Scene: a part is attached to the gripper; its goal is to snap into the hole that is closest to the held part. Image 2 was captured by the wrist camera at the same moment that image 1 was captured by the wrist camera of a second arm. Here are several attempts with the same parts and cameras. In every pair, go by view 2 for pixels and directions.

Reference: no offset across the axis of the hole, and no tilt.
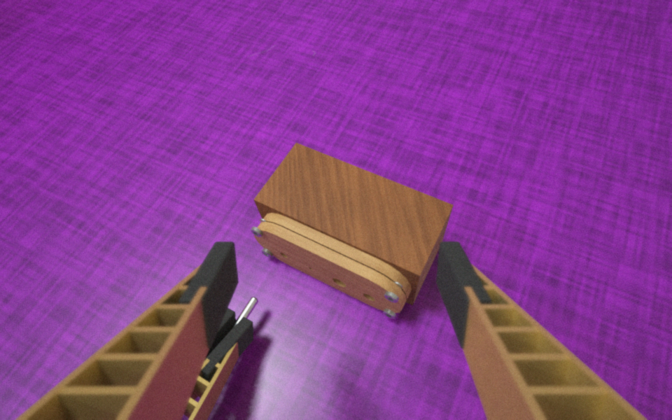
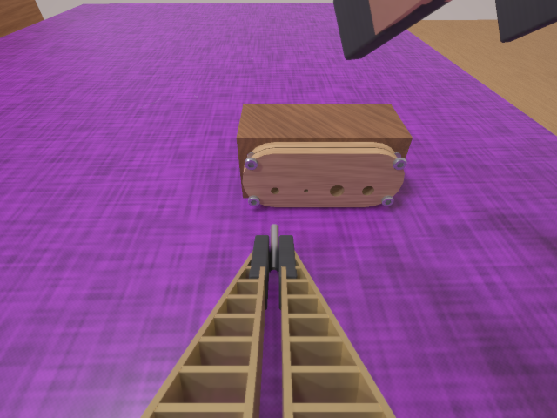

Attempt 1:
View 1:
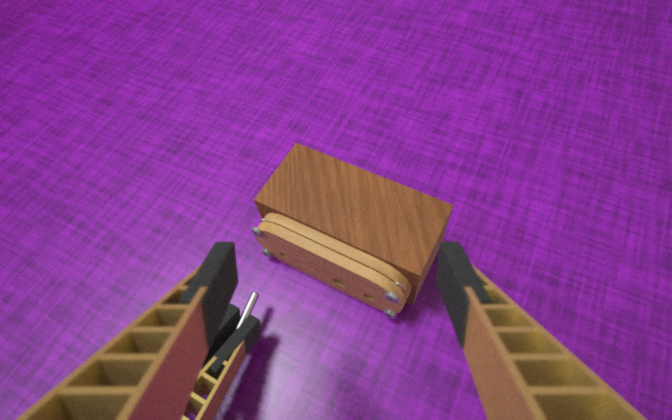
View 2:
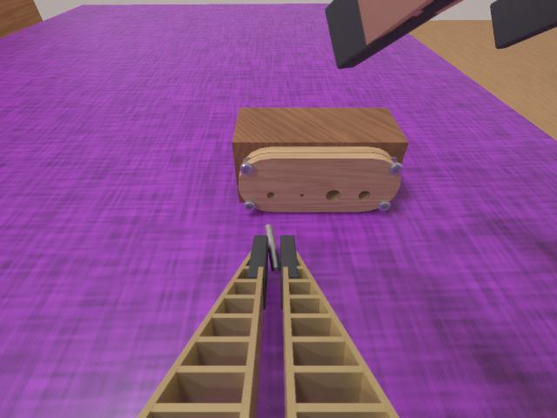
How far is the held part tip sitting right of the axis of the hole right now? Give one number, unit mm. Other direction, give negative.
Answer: -1
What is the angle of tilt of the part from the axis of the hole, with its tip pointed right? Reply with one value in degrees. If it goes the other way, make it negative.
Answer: -9
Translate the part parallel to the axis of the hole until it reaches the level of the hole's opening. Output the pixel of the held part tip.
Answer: (269, 193)

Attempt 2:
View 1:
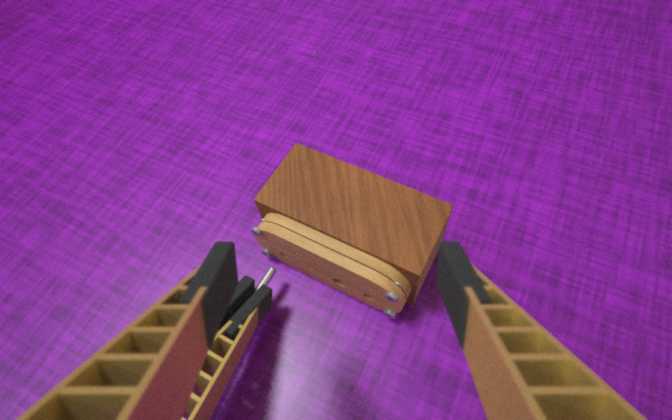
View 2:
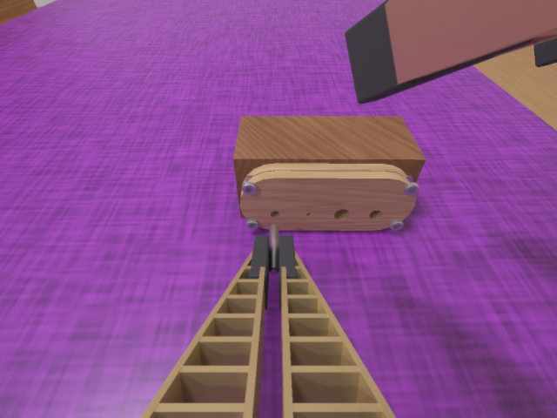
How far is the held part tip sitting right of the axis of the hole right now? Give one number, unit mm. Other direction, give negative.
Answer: 0
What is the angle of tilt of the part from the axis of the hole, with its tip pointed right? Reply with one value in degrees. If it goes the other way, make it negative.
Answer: 0
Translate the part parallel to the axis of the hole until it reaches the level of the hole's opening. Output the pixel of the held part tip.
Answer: (274, 212)

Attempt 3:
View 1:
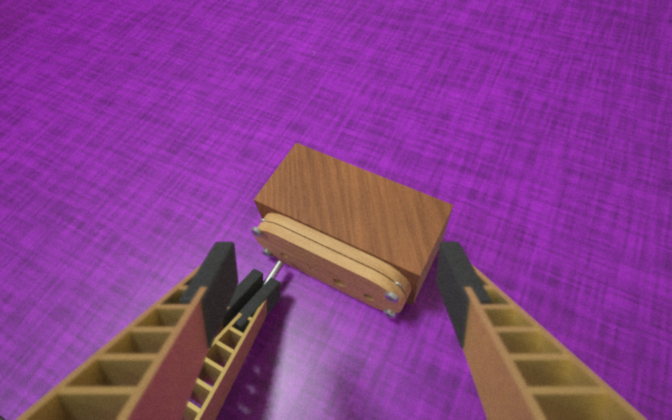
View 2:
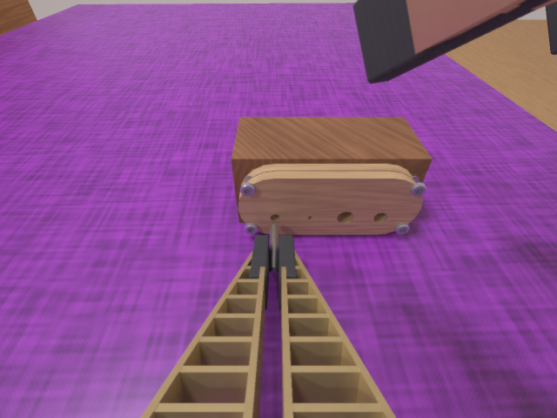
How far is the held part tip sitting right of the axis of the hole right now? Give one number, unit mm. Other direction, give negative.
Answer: 0
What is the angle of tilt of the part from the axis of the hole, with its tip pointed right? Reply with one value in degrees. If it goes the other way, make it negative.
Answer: 0
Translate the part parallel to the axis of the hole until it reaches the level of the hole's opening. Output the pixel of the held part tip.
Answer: (274, 221)

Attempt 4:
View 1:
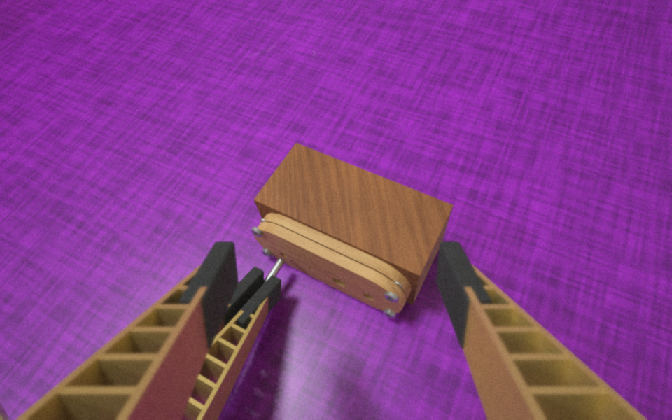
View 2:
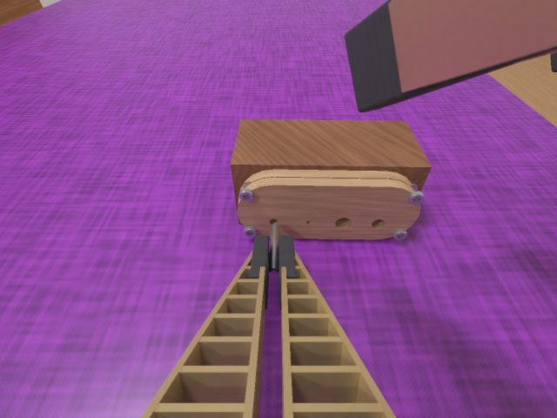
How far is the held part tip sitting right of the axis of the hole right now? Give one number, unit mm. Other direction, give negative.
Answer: 1
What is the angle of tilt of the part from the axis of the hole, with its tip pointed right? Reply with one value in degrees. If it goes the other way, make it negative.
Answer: 0
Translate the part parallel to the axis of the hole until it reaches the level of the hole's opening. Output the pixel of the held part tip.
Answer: (275, 221)
